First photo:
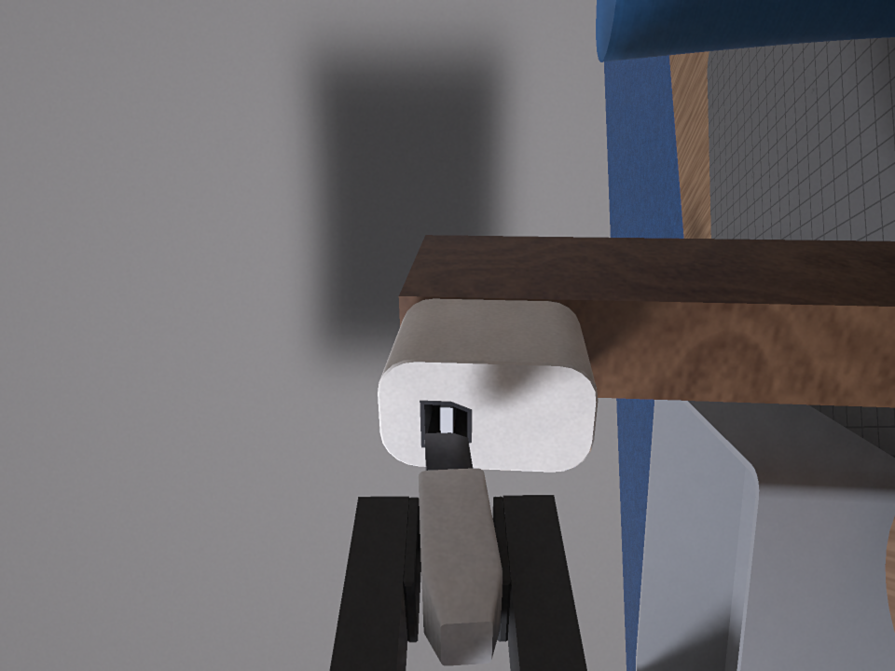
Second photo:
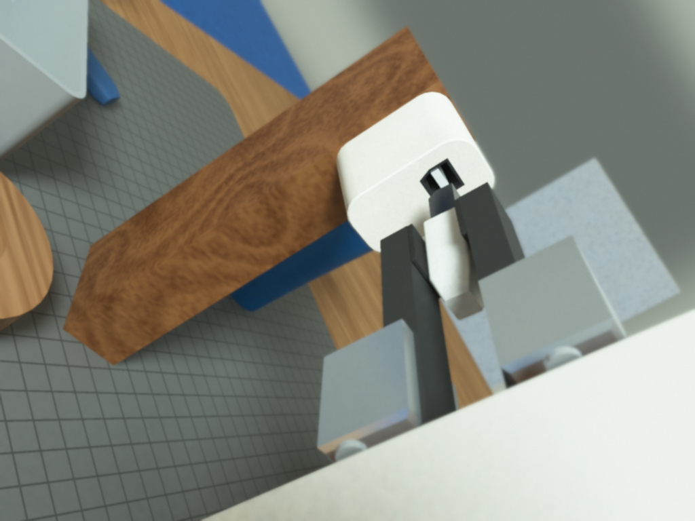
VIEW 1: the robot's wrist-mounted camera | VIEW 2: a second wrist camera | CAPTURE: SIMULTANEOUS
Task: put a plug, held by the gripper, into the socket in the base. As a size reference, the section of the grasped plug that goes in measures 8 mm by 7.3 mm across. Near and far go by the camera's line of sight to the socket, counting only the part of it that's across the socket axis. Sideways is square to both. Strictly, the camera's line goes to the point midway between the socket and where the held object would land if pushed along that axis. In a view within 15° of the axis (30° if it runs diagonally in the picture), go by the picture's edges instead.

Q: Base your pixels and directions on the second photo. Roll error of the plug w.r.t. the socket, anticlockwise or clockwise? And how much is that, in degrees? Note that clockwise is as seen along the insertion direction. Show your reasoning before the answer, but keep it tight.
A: Across its tip, its midline runs from (433, 205) to (458, 193)
Matched to the socket, that would run from (433, 205) to (458, 193)
So it's rolled about 0°
=> 0°
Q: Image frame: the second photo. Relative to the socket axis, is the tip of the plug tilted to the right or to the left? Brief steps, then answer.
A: Tip at (445, 199)
30 mm back along its center line: (459, 279)
If it were straight, that would be at (478, 271)
The difference has a component of 20.4 px to the left
At about 4.63 px/mm, that's 20.4 / 4.63 = 4.4 mm
Its back end leans asin(4.4 / 30) = 8° that way, so its tip points to the right
=> Right
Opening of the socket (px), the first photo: (446, 425)
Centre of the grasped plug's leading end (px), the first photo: (446, 451)
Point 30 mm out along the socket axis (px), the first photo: (427, 541)
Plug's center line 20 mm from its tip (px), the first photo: (455, 534)
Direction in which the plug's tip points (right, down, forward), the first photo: [-0.06, -0.42, 0.91]
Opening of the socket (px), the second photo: (441, 180)
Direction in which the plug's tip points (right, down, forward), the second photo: [0.01, -0.66, 0.75]
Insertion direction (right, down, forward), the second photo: [-0.12, -0.60, 0.79]
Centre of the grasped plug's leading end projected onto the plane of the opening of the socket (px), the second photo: (438, 182)
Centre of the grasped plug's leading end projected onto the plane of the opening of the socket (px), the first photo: (450, 425)
